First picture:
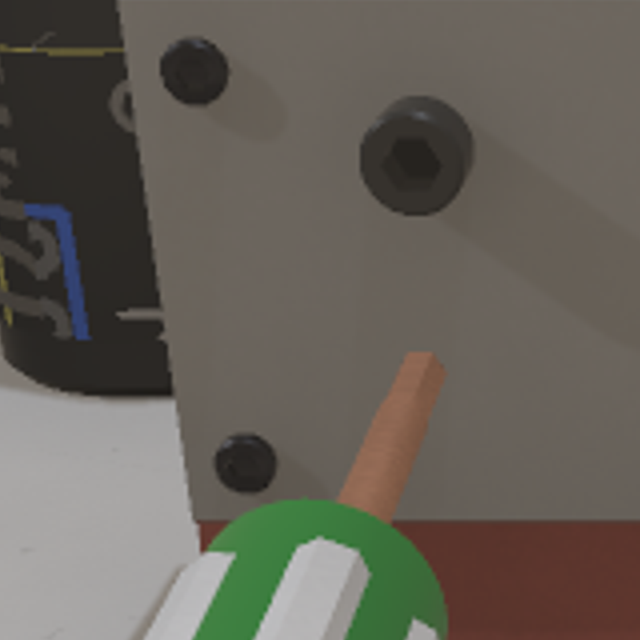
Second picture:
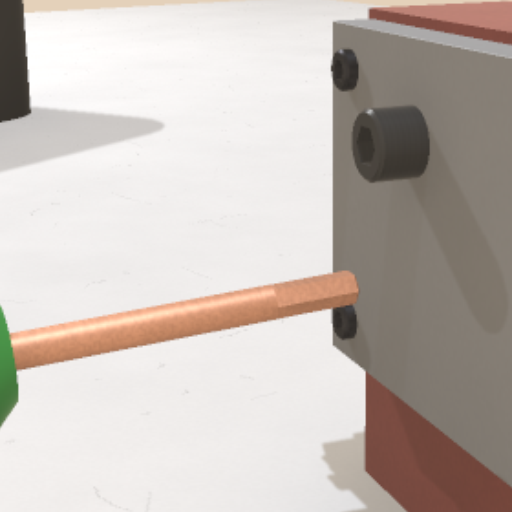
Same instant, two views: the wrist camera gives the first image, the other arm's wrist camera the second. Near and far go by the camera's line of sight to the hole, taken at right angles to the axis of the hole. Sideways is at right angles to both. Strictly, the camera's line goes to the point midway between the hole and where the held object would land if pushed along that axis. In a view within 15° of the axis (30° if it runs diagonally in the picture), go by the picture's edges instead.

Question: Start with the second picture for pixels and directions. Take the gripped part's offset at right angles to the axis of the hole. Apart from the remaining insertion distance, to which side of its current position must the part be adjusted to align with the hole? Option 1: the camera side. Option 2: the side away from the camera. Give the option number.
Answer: 1
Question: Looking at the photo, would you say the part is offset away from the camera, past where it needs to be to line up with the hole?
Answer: Yes
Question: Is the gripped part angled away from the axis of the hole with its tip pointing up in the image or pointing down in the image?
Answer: Up
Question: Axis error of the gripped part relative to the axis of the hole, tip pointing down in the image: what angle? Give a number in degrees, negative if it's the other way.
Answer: -3
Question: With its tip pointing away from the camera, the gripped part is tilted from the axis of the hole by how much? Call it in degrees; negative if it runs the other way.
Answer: -1
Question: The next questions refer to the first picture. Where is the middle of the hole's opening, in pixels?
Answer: (411, 165)
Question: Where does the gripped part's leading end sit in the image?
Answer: (422, 371)
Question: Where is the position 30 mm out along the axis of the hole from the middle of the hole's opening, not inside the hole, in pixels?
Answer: (336, 270)
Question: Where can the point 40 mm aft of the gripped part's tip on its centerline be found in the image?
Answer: (328, 595)
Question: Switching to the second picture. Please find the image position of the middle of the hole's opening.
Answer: (365, 146)
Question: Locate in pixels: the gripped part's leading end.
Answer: (353, 286)
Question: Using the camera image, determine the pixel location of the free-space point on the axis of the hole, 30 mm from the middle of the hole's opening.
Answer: (100, 169)
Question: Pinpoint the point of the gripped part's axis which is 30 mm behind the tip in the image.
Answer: (98, 335)
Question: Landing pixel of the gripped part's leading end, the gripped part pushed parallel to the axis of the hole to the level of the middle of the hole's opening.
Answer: (363, 285)
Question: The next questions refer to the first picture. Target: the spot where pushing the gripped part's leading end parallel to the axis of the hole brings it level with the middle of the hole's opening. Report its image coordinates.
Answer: (425, 366)
